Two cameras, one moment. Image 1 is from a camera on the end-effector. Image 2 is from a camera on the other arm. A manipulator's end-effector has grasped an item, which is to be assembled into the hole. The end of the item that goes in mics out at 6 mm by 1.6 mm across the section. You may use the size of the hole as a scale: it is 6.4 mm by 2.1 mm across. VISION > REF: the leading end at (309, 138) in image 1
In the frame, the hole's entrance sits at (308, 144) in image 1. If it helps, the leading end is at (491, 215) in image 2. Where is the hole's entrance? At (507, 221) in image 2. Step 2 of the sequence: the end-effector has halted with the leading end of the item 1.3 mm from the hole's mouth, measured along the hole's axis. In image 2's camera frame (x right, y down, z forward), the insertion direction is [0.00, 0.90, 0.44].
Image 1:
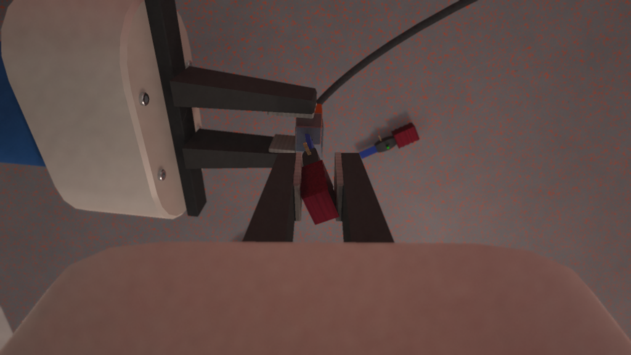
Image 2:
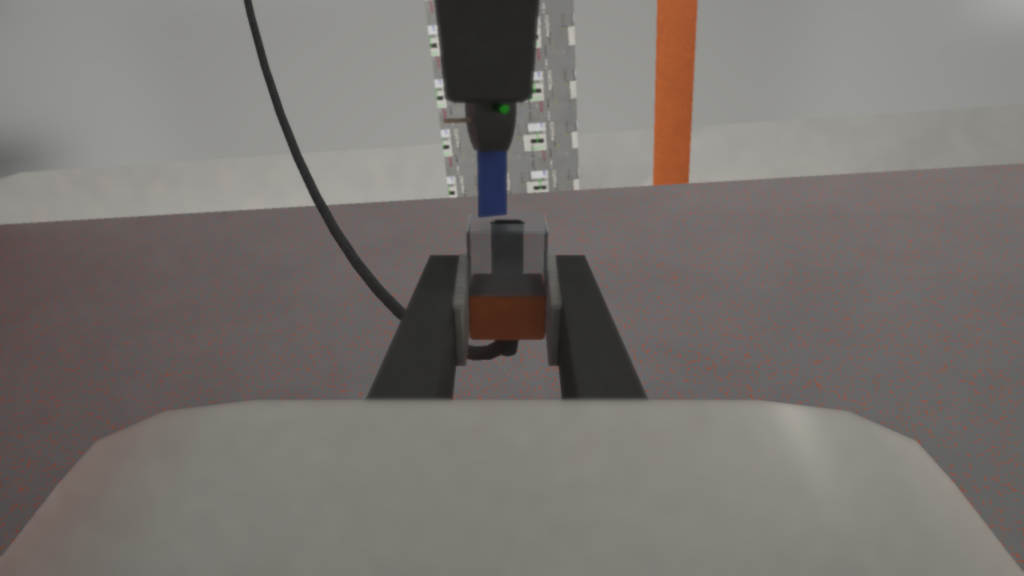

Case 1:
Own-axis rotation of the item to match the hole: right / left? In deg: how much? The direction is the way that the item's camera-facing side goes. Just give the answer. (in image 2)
Left, 22°
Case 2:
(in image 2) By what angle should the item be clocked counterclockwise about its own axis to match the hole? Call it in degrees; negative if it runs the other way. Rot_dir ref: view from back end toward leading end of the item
-22
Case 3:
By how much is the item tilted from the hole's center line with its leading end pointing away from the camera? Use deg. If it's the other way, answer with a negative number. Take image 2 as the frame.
-5
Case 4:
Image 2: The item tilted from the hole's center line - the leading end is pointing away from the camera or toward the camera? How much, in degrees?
Toward, 5°
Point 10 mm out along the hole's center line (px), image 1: (308, 156)
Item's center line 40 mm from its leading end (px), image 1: (320, 201)
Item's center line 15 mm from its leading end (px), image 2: (490, 136)
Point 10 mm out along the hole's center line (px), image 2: (507, 171)
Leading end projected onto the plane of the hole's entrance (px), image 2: (491, 221)
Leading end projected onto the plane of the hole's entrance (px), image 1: (309, 137)
